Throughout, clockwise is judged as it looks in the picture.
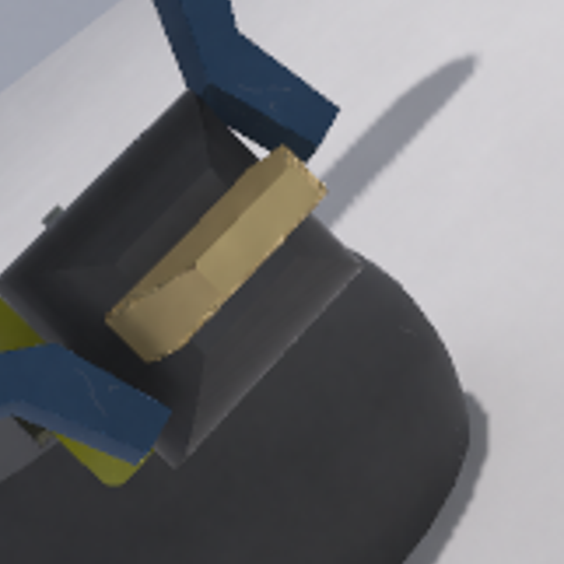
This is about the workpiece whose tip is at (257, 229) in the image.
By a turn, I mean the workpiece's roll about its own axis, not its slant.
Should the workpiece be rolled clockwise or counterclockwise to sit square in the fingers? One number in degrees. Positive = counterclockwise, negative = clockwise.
14
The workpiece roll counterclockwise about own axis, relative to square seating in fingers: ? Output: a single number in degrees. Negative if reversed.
-14
